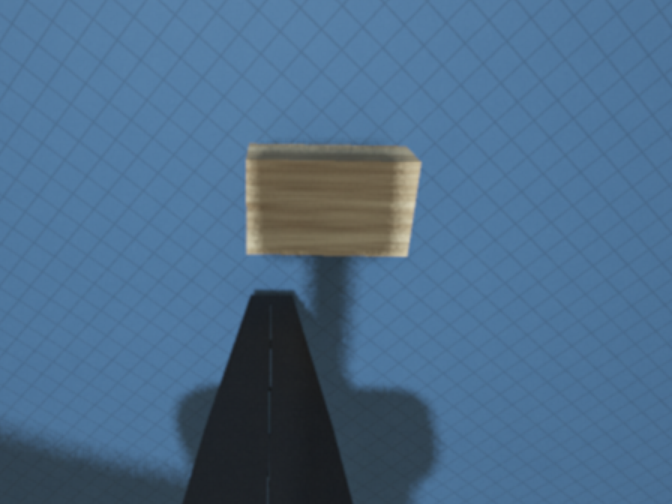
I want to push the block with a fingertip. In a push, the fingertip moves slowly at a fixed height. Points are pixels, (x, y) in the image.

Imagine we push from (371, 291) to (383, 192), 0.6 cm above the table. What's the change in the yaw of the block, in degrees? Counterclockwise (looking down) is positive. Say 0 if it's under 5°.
40
